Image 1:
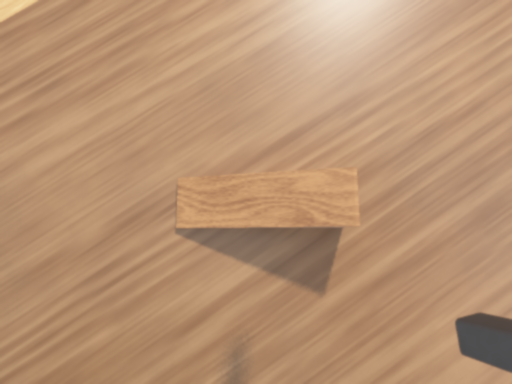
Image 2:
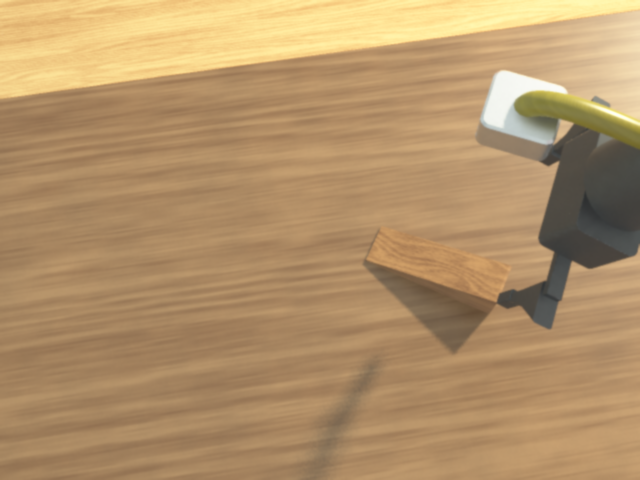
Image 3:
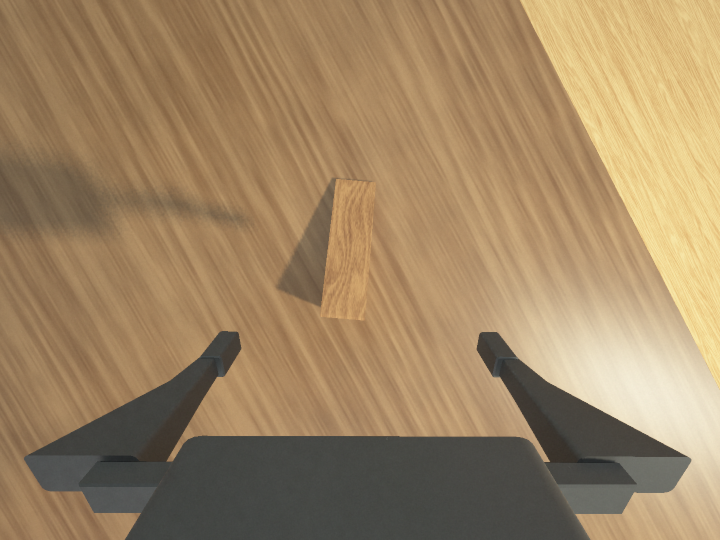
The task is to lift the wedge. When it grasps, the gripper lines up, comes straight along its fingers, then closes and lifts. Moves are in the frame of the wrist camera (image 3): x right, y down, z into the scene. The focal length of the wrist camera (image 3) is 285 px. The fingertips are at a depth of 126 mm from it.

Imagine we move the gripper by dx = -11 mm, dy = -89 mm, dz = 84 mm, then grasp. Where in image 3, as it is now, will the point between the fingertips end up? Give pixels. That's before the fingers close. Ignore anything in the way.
[344, 192]

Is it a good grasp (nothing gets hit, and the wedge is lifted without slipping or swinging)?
No
